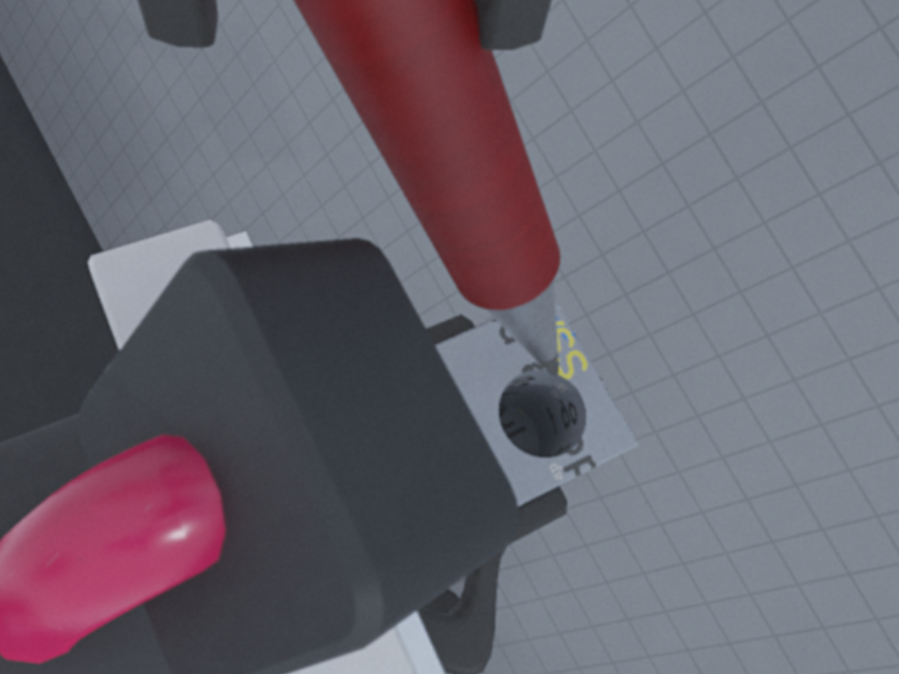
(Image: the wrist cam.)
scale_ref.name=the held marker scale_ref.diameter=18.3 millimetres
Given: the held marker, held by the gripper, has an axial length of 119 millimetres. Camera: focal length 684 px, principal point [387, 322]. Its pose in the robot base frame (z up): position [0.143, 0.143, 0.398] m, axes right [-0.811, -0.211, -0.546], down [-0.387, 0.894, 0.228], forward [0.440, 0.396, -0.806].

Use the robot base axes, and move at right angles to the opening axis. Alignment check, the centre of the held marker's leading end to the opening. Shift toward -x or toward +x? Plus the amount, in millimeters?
-x, 2.9 mm

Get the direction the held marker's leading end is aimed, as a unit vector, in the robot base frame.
[-0.19, 0.68, -0.71]

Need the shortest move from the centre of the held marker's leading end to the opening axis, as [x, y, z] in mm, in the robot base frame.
[-2.9, 5.4, 3.8]

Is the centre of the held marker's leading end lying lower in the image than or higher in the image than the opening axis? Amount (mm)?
higher, 7.2 mm

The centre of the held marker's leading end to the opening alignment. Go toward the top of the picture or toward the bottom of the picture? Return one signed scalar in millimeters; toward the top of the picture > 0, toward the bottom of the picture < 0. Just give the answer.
-7.2

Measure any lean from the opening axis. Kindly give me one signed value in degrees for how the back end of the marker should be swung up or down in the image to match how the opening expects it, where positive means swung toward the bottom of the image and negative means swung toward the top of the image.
+15°

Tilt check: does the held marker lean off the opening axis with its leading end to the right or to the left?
right

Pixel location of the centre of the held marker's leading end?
[554, 372]

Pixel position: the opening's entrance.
[542, 413]

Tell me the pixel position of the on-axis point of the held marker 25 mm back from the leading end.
[526, 309]

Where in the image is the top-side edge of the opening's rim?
[539, 369]

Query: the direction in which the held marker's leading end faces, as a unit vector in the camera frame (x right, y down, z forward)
[0.39, 0.52, 0.76]

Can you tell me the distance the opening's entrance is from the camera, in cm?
15.6 cm

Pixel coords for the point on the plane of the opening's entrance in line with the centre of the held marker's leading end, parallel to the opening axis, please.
[544, 381]

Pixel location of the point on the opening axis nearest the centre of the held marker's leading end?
[553, 405]
